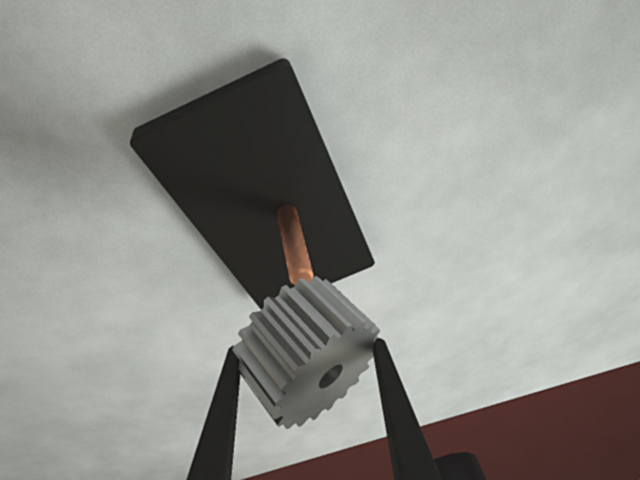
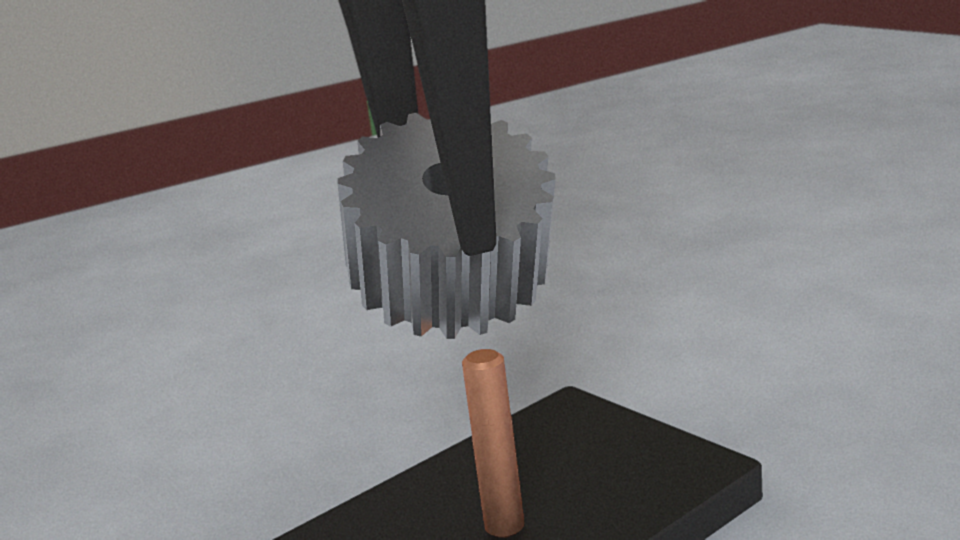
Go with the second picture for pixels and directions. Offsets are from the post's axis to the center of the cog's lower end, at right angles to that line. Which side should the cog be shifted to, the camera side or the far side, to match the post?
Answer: The camera side, 7 mm.
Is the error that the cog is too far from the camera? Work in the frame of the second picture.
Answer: Yes
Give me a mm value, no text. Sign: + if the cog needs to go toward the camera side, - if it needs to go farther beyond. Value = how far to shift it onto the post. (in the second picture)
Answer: 7
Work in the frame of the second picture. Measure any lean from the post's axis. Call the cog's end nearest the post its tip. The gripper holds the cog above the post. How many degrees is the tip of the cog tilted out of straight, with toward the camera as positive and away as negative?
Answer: -26.5°
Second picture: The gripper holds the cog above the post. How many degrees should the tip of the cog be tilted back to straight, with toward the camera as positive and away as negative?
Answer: +26.5°
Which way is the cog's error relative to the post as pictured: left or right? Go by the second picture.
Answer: Left
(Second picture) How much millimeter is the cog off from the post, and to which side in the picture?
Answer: 4 mm to the left
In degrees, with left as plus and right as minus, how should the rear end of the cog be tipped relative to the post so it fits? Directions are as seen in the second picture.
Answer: +5.6°
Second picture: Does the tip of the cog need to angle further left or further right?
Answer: Further right
